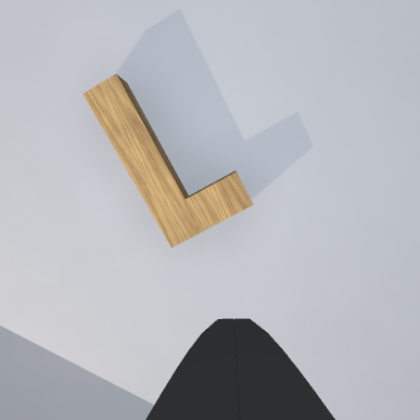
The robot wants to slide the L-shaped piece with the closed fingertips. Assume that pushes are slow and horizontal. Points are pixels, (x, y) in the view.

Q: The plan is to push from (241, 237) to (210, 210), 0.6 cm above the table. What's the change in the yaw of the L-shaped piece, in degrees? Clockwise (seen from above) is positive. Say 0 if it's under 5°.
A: 0
